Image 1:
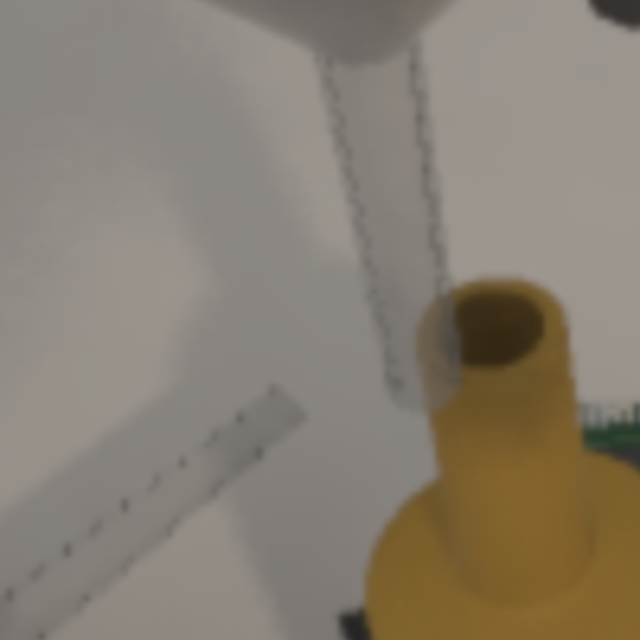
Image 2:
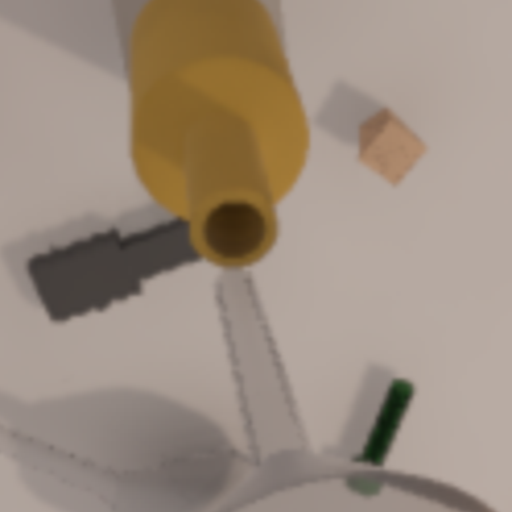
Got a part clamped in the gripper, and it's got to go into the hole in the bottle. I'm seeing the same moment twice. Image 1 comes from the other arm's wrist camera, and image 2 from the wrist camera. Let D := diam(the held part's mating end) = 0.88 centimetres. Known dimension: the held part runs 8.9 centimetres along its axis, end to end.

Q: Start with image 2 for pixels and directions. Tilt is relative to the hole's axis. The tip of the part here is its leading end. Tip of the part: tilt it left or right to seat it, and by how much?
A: Right by 4°
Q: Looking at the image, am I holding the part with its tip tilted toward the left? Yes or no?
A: Yes
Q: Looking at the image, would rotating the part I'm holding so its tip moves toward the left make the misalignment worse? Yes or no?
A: Yes
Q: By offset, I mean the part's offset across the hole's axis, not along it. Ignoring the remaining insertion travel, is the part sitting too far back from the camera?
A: Yes.
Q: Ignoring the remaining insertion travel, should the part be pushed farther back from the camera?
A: No.
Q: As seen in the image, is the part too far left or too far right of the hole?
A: Too far left
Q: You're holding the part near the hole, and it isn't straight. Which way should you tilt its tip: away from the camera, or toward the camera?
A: away
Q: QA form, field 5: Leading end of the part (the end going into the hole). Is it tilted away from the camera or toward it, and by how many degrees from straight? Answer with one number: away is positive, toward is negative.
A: -4°
